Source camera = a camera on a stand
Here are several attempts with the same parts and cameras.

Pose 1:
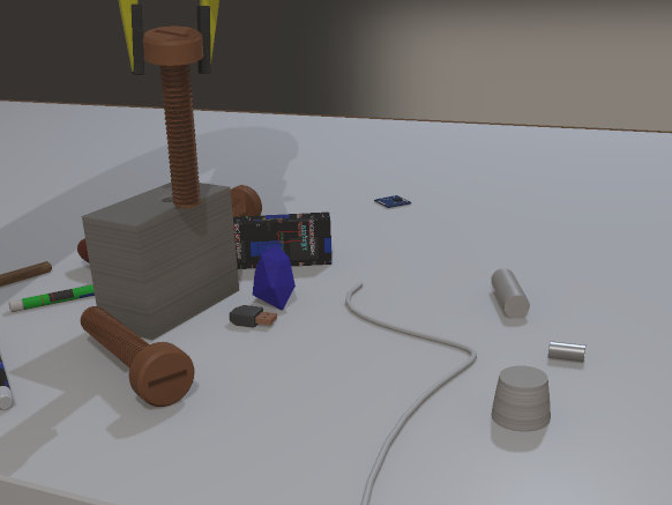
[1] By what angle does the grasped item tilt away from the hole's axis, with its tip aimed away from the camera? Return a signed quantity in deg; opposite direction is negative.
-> 9
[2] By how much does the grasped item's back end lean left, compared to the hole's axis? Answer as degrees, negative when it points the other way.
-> -1
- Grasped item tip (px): [187, 202]
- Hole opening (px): [175, 197]

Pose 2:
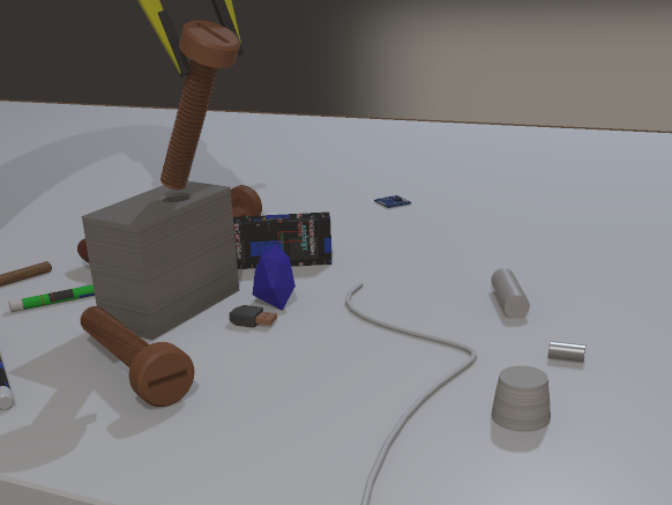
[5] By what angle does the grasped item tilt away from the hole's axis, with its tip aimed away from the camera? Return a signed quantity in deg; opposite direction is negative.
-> 19
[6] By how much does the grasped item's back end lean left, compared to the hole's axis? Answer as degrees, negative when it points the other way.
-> -18
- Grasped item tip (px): [173, 182]
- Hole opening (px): [175, 197]

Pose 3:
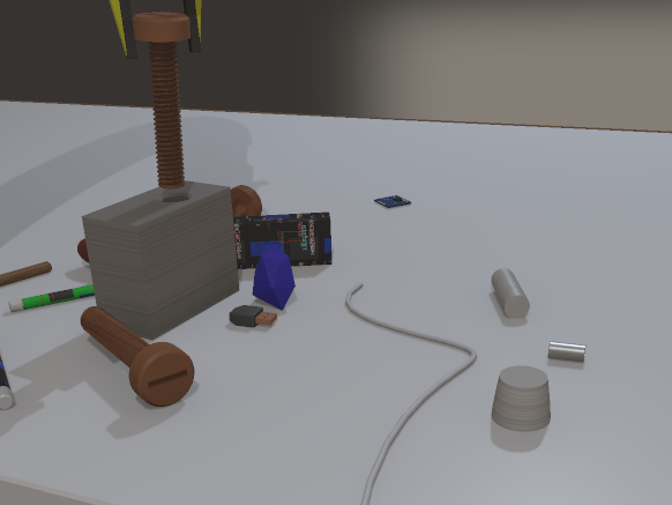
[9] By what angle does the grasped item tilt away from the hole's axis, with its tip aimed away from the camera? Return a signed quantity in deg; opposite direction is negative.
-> 2
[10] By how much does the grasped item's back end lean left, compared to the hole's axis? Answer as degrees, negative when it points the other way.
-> -3
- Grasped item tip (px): [171, 185]
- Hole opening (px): [175, 197]
